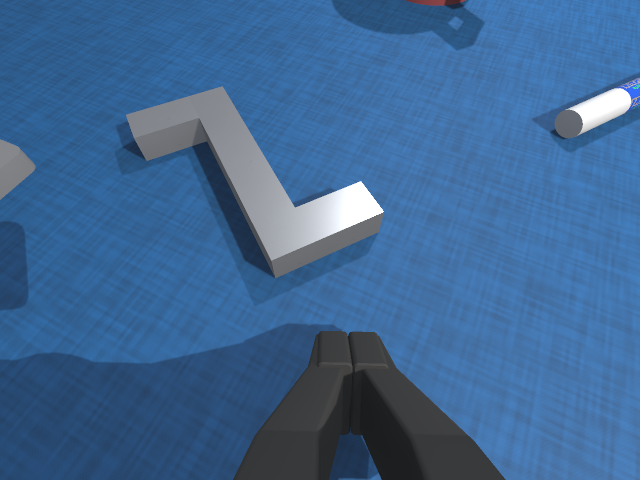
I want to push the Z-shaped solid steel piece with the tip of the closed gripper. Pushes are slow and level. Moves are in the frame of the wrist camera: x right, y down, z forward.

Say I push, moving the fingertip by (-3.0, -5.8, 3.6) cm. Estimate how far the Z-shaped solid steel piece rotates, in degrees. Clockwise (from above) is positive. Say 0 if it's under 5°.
0
